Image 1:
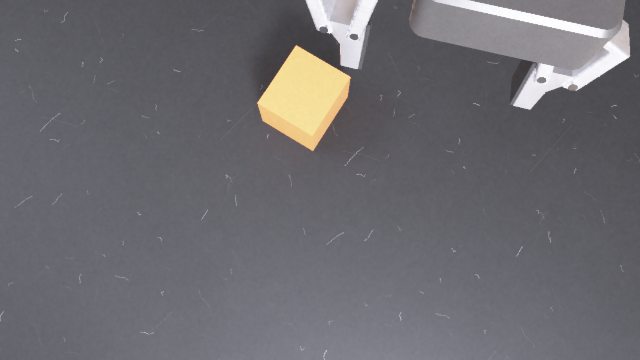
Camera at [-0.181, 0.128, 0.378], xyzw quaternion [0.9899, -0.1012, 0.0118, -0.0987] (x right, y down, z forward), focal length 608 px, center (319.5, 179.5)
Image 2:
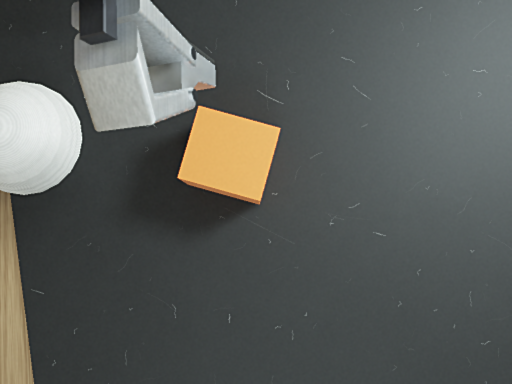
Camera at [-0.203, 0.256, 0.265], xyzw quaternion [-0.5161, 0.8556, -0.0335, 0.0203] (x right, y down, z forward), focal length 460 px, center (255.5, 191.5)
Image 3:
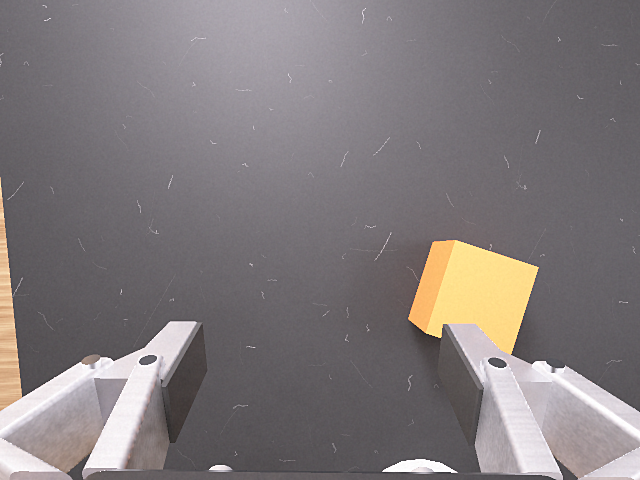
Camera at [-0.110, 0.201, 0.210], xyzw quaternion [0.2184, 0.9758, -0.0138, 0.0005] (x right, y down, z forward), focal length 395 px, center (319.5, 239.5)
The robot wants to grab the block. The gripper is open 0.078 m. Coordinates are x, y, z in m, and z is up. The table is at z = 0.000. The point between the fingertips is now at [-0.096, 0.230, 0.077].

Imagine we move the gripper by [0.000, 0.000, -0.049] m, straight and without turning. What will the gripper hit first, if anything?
The block

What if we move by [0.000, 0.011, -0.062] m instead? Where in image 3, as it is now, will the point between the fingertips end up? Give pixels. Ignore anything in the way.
[331, 336]

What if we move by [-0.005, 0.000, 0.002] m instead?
[334, 342]
